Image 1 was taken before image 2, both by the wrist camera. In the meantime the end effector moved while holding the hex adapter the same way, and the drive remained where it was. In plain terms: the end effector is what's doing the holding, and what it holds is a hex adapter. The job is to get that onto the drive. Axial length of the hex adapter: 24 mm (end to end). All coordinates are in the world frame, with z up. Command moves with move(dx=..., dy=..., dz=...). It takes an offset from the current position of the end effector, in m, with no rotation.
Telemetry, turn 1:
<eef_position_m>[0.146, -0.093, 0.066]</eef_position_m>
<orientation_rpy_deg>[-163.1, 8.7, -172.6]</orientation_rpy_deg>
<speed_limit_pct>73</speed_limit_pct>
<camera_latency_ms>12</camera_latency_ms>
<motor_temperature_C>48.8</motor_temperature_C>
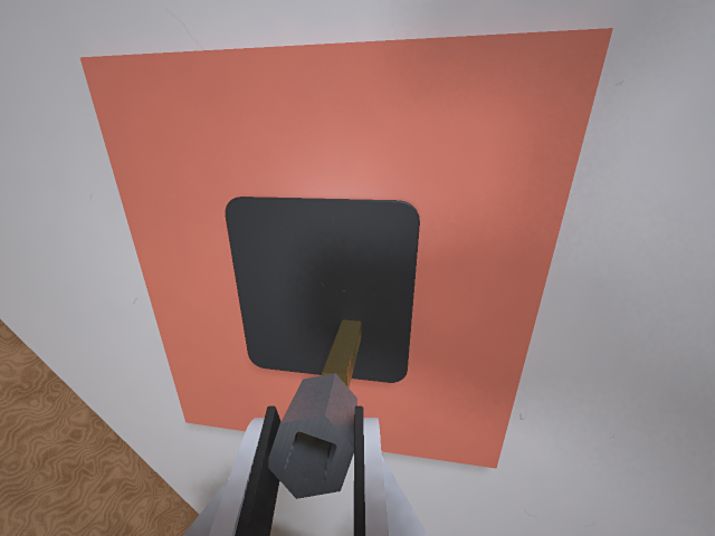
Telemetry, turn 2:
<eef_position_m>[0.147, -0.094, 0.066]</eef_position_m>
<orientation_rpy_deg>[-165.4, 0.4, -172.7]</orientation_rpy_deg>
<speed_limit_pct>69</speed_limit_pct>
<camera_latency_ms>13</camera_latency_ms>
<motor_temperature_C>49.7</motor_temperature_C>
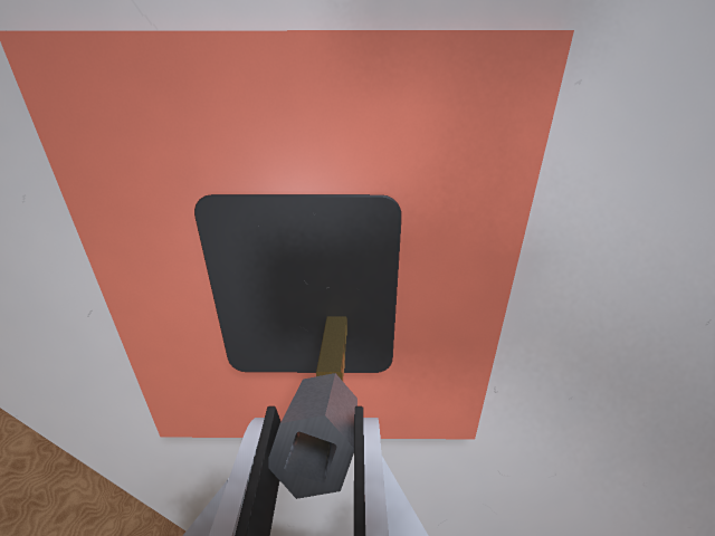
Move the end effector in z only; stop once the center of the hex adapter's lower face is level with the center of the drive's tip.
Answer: move(dx=0.000, dy=0.000, dz=-0.013)
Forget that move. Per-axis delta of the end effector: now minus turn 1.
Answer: [0.001, -0.001, 0.000]
